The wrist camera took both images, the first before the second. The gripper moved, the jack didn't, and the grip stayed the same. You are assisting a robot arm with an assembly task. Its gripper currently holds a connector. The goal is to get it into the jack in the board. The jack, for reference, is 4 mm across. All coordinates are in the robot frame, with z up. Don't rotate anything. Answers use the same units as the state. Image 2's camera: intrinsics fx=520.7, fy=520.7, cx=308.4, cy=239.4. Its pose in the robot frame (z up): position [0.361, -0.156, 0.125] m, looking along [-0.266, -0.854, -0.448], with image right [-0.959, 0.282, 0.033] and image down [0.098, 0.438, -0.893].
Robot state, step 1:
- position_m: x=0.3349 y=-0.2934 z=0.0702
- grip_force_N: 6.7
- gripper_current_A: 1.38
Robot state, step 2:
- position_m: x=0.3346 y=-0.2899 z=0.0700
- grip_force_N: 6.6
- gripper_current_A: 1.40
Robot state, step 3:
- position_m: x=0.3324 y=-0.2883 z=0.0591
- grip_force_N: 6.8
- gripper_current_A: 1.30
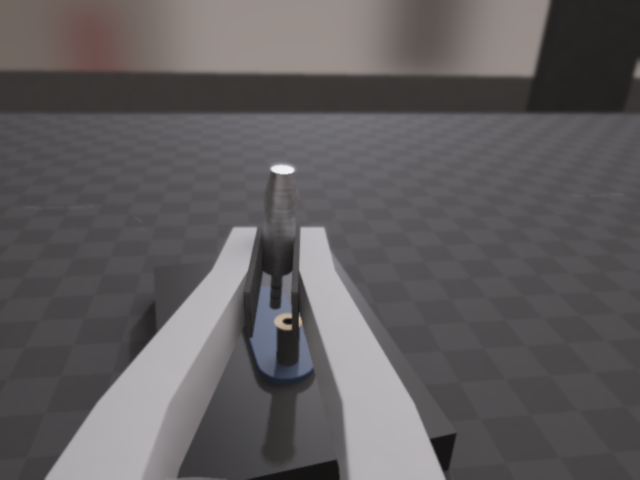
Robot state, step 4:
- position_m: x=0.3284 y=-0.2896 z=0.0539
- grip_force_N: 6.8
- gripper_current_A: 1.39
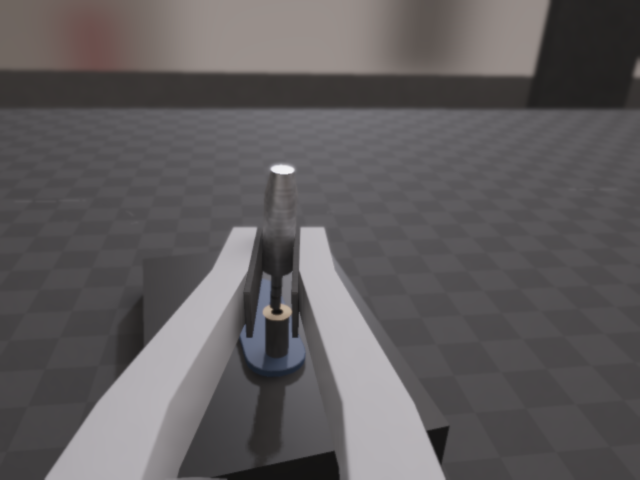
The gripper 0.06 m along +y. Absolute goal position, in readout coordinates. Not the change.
x=0.3284 y=-0.2296 z=0.0539
